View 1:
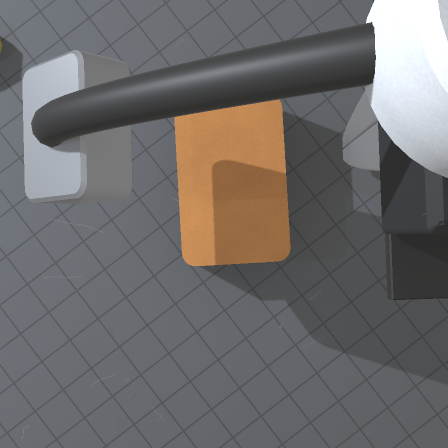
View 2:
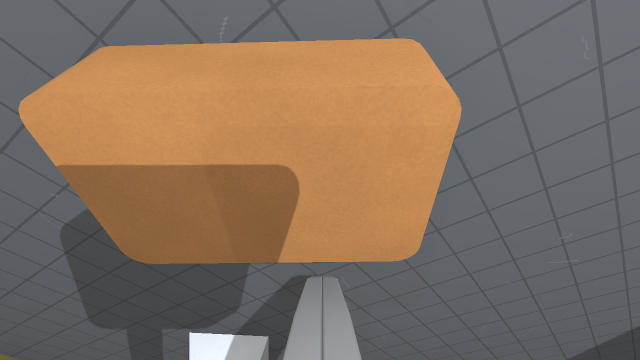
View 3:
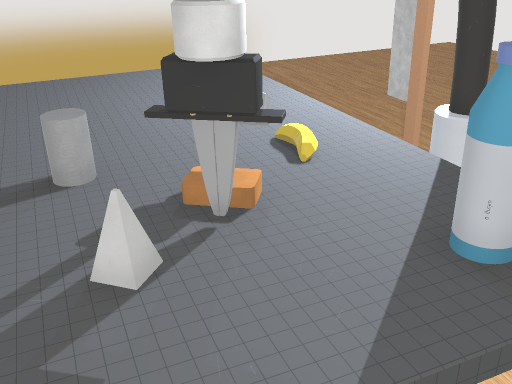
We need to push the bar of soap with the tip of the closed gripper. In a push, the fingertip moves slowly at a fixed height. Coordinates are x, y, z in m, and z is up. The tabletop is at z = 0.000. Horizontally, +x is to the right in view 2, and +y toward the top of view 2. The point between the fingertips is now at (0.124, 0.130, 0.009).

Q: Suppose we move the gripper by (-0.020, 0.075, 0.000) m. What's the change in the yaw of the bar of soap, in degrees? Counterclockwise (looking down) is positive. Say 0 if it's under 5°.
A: 0

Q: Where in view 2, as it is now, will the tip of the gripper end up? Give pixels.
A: (238, 110)

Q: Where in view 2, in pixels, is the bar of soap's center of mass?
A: (264, 164)
